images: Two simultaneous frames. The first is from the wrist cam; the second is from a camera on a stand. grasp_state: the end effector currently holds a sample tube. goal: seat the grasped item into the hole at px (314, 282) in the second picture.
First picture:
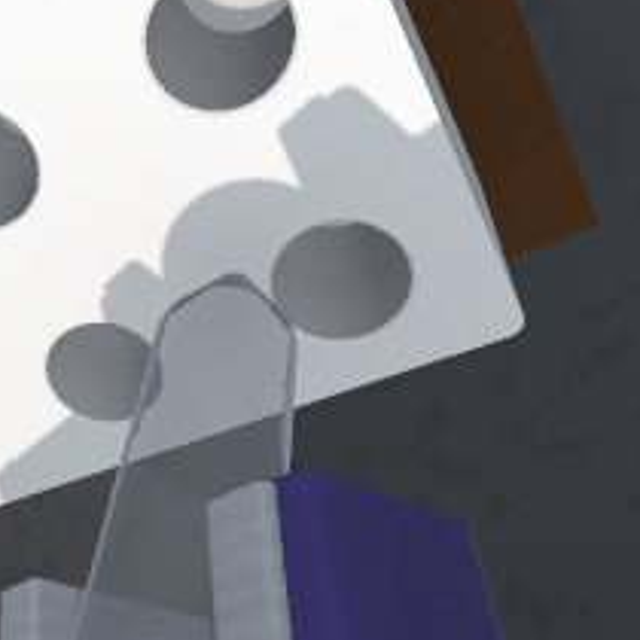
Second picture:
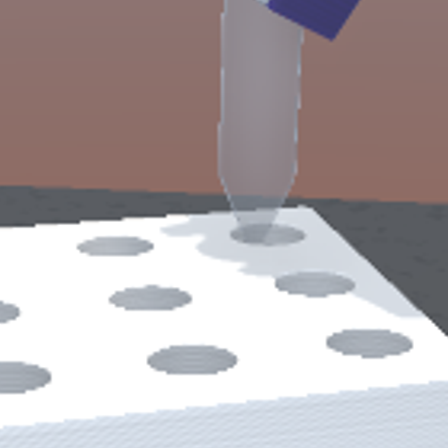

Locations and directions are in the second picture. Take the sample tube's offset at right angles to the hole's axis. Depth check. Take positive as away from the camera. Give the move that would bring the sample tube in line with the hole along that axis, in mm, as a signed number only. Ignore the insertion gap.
-25.0

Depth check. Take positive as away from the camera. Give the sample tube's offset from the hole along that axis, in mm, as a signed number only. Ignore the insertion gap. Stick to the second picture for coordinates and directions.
+25.0

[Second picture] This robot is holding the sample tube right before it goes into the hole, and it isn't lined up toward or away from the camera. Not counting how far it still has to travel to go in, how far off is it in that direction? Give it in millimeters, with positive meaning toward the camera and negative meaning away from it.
-25.0 mm

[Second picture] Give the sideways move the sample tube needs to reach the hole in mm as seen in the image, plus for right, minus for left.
+15.6 mm

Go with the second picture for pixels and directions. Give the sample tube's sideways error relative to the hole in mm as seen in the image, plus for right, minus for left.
-15.6 mm

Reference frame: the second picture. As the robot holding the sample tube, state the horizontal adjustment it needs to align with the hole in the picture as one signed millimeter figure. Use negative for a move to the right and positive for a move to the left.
-15.6 mm

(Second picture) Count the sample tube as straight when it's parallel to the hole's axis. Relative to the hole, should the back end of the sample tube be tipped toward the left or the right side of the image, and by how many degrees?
Toward the left side, 2 degrees

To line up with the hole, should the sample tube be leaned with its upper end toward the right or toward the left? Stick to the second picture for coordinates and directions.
Its upper end should be leaned toward the left.

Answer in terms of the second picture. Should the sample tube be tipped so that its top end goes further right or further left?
left
